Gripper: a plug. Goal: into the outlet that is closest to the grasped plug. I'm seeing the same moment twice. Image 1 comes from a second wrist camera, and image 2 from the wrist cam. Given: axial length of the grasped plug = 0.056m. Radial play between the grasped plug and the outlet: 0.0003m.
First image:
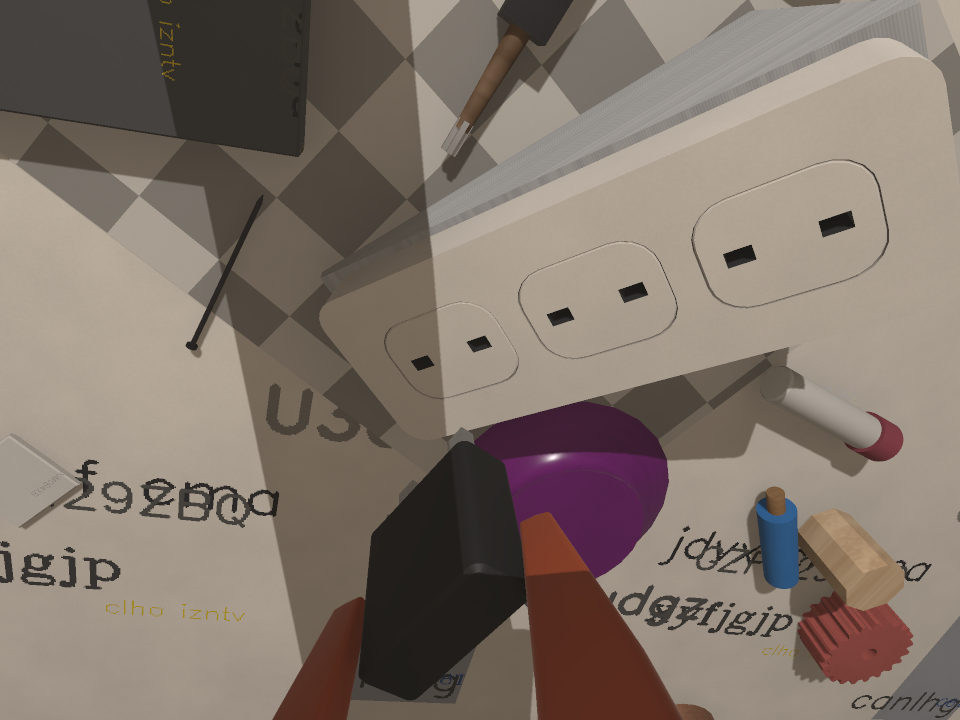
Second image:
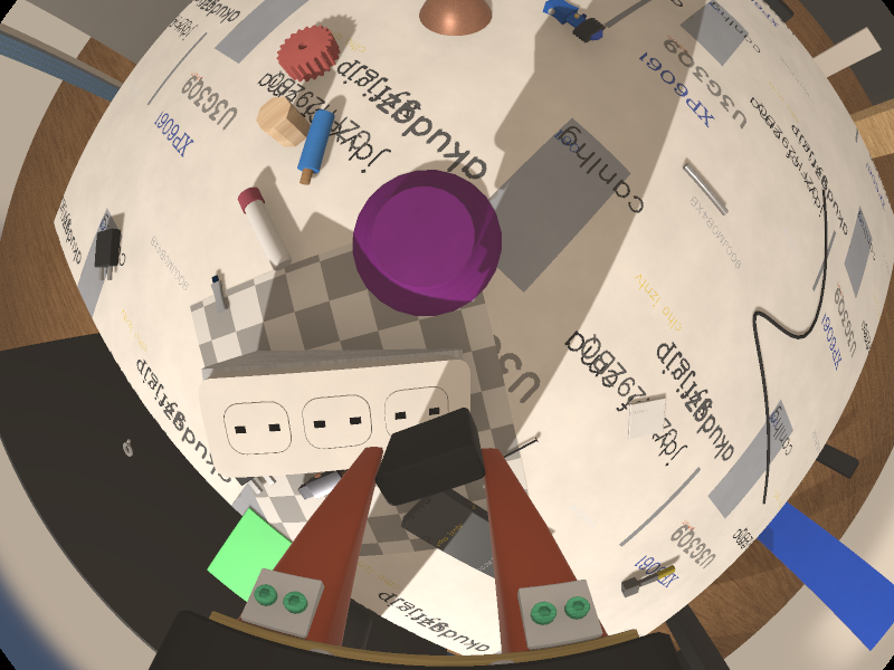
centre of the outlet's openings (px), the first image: (450, 353)
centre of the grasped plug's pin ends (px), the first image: (435, 463)
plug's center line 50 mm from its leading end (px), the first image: (441, 615)
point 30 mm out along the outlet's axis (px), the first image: (424, 418)
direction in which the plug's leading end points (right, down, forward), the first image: [-0.08, -0.46, 0.88]
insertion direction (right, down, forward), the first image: [0.21, -0.61, 0.76]
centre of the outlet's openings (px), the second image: (417, 413)
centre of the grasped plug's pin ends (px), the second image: (435, 421)
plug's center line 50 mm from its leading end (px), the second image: (429, 471)
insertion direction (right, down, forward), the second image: [-0.35, -0.11, 0.93]
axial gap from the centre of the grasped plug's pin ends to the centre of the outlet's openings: 39 mm
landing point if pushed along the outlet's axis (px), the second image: (415, 399)
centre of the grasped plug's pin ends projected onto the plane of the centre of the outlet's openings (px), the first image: (466, 373)
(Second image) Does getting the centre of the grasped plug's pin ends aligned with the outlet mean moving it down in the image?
yes
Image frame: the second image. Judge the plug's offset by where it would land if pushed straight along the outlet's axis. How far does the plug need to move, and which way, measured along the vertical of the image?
9 mm toward the bottom
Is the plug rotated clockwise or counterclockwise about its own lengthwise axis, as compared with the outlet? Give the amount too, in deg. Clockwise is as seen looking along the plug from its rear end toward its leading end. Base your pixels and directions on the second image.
counterclockwise, 21 degrees
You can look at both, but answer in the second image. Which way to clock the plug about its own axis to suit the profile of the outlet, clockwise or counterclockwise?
clockwise
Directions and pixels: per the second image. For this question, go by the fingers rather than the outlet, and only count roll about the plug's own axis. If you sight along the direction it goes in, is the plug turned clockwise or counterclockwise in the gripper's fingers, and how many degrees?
Counterclockwise, 22 degrees
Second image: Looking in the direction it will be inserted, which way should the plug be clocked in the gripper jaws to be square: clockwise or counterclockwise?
Clockwise
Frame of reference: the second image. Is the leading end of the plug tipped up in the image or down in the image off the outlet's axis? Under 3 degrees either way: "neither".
neither
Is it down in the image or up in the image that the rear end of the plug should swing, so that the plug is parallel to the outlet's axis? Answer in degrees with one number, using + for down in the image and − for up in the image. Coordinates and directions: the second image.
-2
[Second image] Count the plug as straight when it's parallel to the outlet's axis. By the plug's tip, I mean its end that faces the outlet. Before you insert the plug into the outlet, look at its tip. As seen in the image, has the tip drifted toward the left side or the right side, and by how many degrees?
The right side, 20 degrees
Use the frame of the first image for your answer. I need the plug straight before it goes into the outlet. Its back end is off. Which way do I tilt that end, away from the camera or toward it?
Away from the camera.
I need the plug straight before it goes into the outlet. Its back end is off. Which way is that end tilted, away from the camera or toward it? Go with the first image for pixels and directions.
Toward the camera.
